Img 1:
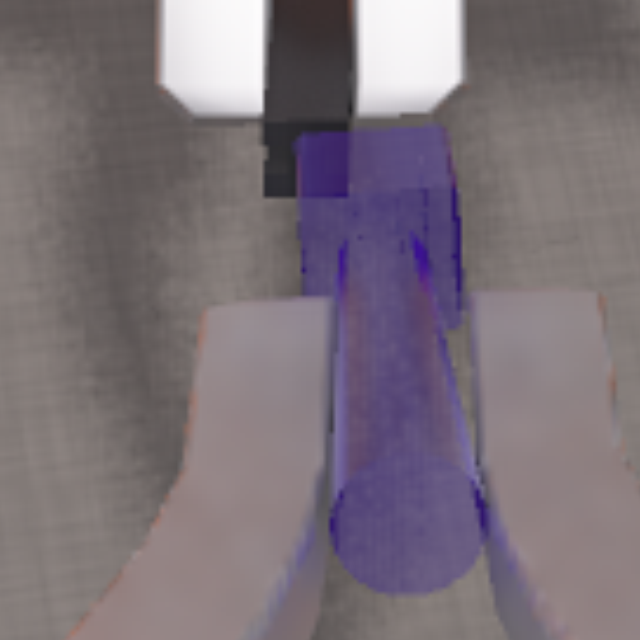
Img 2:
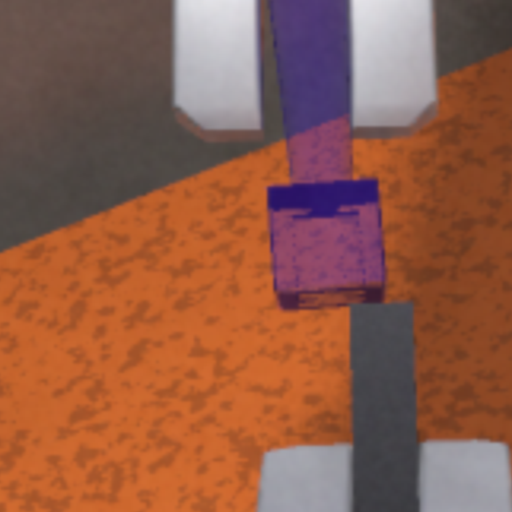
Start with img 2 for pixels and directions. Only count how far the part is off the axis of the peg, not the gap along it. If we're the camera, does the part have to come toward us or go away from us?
toward us
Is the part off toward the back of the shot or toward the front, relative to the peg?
Toward the back
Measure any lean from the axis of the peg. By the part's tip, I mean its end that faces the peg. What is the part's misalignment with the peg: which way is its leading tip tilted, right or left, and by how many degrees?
Right, 3 degrees
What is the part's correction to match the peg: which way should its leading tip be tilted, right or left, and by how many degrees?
Left, 3 degrees
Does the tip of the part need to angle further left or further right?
Further left
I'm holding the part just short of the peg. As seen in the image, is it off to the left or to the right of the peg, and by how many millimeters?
To the left, 4 mm
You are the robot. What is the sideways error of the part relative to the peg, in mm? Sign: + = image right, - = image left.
-4 mm
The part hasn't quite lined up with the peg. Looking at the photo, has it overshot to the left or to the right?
It has overshot to the left.
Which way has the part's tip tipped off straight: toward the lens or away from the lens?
Away from the lens, by 2°.
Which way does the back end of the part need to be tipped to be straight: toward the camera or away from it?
The back end needs to be tipped away from the camera.
